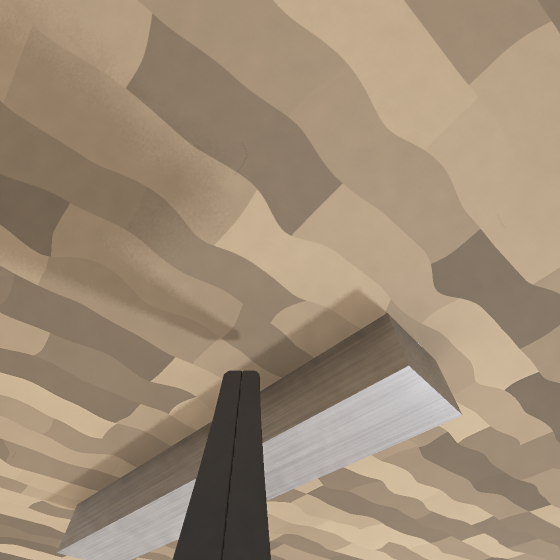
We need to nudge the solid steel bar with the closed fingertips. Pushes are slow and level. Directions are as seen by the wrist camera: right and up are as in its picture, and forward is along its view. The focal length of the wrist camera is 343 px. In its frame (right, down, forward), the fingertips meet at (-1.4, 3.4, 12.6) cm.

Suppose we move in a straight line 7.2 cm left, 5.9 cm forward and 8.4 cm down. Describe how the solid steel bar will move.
It slides along with almost no turn.

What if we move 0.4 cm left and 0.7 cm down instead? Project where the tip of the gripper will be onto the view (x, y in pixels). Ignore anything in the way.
(232, 392)

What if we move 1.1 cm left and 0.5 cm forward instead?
(214, 370)
